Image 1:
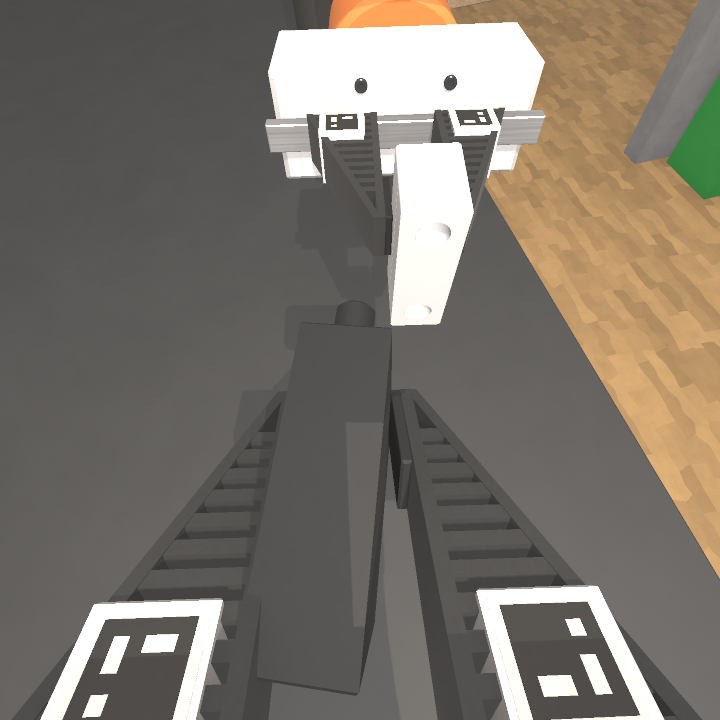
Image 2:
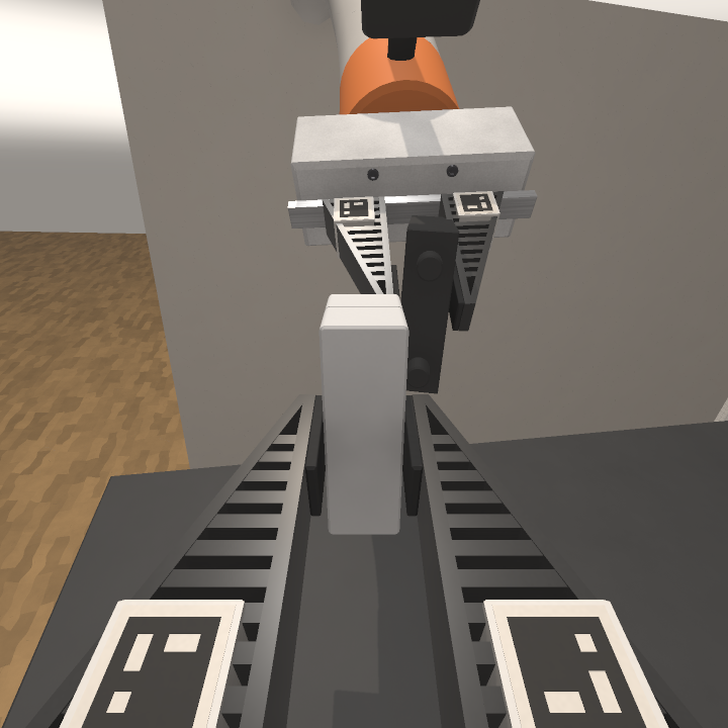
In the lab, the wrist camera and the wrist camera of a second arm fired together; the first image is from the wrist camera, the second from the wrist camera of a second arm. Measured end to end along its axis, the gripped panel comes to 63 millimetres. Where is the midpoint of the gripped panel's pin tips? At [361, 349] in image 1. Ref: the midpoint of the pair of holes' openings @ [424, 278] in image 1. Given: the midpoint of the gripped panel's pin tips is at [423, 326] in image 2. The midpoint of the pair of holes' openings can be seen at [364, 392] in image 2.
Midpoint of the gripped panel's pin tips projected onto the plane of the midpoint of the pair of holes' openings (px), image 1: [359, 260]
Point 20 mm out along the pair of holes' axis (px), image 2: [364, 362]
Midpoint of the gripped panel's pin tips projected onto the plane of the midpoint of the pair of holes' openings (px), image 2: [436, 361]
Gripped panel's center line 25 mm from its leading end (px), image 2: [423, 305]
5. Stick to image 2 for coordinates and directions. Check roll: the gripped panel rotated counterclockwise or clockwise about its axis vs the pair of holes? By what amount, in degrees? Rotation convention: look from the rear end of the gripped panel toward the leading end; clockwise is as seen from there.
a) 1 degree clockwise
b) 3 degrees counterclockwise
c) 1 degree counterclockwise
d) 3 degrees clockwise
b
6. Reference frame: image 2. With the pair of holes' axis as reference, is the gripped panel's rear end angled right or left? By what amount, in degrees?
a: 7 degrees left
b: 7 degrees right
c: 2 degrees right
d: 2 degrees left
b
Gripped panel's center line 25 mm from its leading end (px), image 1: [349, 447]
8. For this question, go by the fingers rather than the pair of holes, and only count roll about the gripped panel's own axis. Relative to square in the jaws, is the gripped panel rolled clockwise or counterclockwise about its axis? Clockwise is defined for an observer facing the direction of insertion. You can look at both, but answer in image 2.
Counterclockwise
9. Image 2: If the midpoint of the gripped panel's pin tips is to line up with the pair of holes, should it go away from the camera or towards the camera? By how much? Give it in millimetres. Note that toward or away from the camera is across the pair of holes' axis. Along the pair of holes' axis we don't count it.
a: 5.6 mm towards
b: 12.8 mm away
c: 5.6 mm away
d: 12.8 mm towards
c
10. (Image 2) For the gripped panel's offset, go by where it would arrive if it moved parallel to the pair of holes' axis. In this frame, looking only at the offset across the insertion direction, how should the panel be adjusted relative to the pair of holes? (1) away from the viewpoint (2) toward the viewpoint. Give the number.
1
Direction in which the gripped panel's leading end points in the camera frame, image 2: [-0.13, 0.40, -0.91]
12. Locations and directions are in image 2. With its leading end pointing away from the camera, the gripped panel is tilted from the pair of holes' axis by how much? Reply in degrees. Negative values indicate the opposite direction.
-2
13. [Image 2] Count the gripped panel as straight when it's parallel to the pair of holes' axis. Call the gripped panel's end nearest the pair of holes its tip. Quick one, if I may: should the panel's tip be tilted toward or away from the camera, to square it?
Away
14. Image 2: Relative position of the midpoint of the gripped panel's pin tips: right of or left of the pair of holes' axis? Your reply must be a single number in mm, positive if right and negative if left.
20.8
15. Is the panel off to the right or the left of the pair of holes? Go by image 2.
It's off to the right.
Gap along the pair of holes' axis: 28.0 mm
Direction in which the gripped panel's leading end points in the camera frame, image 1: [0.11, -0.90, 0.41]
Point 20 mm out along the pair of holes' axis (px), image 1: [430, 337]
